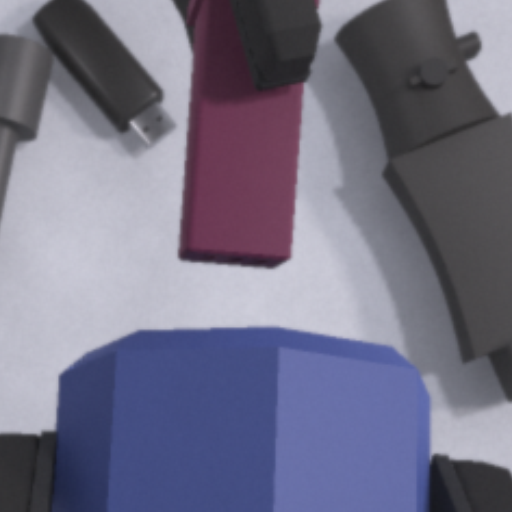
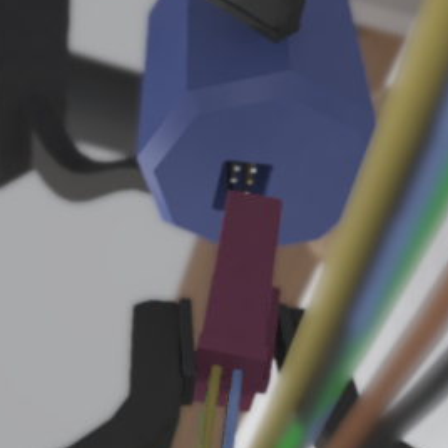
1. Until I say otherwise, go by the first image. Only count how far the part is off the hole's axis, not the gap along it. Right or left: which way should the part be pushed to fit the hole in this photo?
It should be pushed to the right.

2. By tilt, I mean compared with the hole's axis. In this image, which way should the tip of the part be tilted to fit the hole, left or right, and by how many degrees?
Right, 2 degrees

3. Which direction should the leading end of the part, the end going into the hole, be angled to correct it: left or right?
right

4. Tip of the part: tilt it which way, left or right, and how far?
2° to the right

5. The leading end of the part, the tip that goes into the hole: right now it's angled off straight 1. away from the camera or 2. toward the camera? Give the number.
1

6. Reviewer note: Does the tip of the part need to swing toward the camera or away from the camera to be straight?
The tip needs to swing 9° toward the camera.

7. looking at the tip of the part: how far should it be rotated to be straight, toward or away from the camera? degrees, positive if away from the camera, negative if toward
-9°
